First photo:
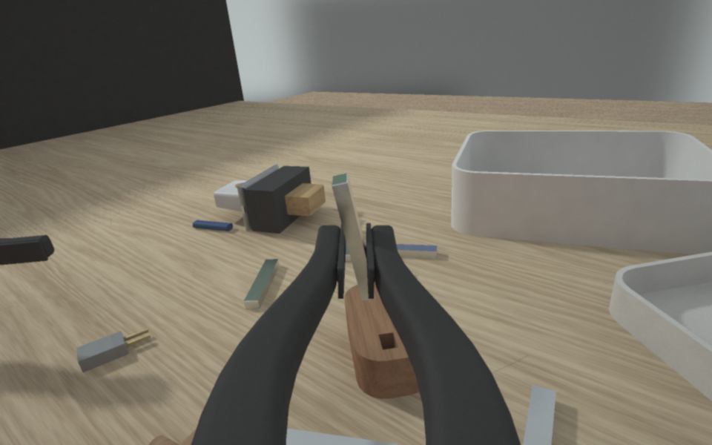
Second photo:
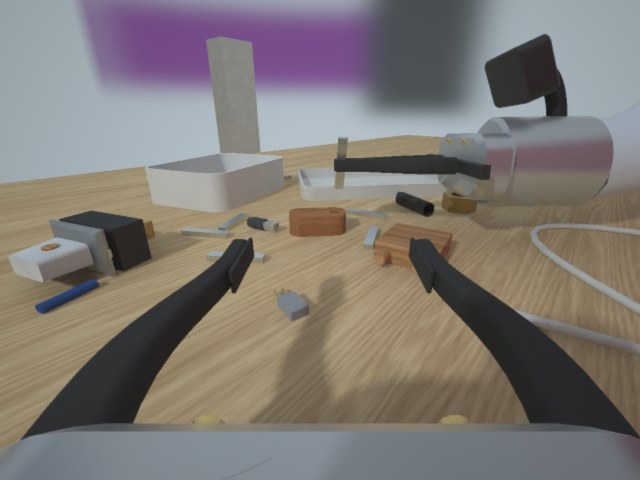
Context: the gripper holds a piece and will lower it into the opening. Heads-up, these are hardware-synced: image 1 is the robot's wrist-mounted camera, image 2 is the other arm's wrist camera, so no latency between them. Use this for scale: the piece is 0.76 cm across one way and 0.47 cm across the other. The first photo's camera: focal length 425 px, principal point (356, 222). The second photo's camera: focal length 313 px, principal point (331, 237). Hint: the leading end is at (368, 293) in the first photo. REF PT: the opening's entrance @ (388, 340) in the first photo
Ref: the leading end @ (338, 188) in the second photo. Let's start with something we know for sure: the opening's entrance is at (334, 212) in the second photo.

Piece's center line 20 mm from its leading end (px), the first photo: (356, 244)
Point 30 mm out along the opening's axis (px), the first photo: (384, 271)
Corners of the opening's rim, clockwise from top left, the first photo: (378, 334), (393, 332), (398, 347), (382, 349)
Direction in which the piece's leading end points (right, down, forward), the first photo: [0.21, 0.86, 0.46]
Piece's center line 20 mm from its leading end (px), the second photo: (340, 165)
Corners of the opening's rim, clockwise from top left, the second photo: (329, 211), (339, 210), (340, 212), (330, 213)
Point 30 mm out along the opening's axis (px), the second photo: (335, 179)
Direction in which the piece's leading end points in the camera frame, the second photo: [-0.06, 0.86, 0.50]
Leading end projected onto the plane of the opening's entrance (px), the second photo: (338, 214)
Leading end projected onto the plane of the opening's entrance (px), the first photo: (372, 347)

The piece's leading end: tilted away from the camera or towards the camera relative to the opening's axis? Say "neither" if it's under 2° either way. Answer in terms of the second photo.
Away

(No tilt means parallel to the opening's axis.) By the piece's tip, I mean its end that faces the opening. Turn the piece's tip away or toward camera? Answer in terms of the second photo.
toward

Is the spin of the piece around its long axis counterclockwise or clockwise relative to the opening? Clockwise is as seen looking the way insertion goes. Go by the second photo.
Clockwise

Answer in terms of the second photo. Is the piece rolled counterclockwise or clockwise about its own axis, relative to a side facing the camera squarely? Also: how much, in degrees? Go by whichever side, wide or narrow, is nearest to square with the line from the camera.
Can't tell exactly from this view: probably between 9° clockwise and 44° counterclockwise. A closer look or another angle would help.

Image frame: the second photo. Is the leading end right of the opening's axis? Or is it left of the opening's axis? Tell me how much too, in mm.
3.3 mm right

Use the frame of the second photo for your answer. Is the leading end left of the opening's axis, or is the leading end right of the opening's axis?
Right

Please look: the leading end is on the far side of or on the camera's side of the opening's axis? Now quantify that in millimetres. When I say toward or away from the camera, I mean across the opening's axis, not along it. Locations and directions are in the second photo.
5.7 mm to the camera's side

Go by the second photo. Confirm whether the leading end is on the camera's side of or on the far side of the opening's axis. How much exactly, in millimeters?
5.7 mm to the camera's side

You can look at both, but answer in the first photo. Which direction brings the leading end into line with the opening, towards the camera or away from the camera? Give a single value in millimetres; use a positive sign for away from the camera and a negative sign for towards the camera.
3.4

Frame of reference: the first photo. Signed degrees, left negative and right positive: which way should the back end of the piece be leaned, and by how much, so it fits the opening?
+8°

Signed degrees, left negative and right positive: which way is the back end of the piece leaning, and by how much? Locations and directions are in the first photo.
-8°
